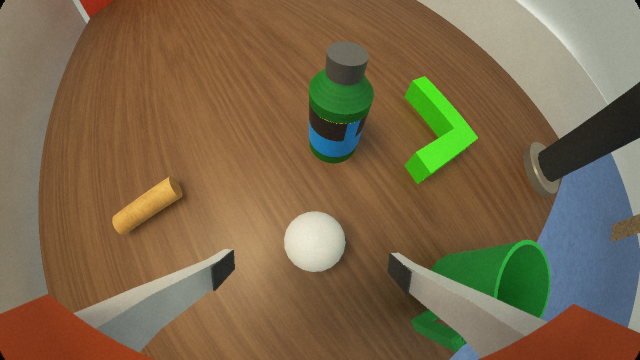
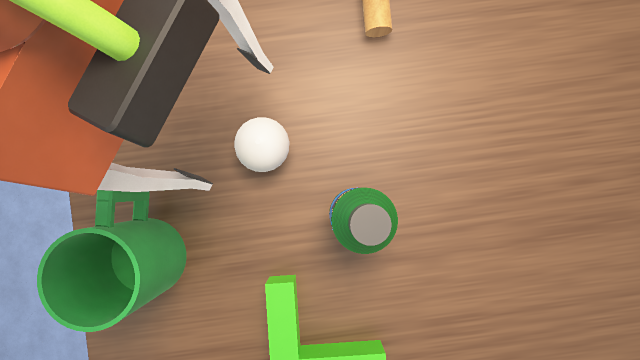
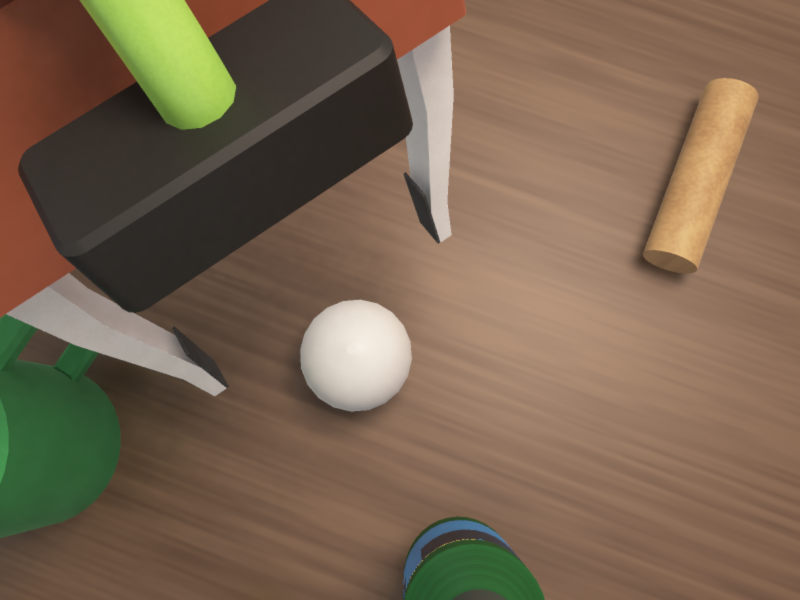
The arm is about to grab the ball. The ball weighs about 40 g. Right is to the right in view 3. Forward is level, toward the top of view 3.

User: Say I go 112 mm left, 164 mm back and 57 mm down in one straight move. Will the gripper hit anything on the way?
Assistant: Yes
